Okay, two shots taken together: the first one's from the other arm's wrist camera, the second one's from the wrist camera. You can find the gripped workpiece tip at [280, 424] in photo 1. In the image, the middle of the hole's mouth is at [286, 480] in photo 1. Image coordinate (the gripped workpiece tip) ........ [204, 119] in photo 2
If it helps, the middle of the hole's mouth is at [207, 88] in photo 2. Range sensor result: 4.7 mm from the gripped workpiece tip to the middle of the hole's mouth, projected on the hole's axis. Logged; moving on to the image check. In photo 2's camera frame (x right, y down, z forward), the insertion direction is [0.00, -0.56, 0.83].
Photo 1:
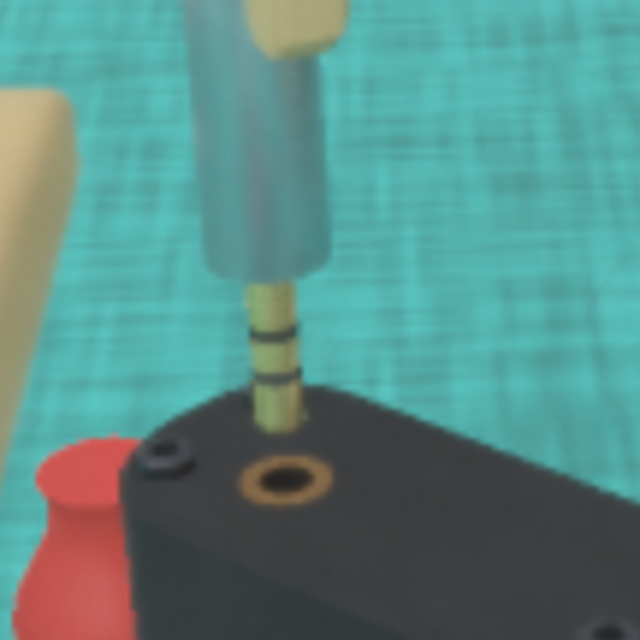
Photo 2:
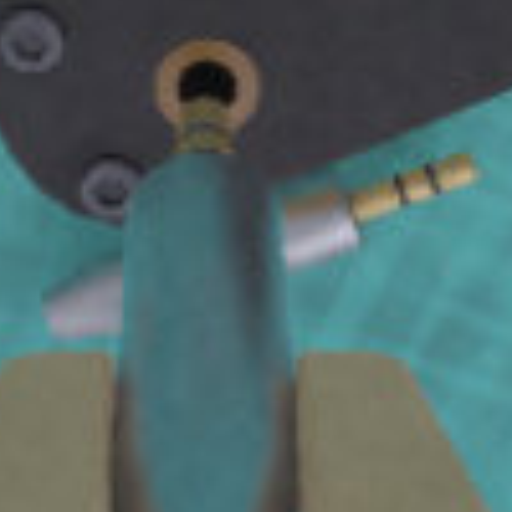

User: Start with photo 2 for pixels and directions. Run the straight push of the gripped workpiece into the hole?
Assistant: Yes. It's lined up and straight, so push it straight in.
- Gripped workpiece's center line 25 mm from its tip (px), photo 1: [257, 112]
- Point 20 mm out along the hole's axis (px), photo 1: [267, 238]
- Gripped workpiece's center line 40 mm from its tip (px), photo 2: [204, 474]
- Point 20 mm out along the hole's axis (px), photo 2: [207, 234]
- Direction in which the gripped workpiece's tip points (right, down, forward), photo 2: [0.00, -0.56, 0.83]
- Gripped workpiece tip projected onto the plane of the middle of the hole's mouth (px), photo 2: [204, 88]
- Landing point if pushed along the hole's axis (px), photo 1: [284, 479]
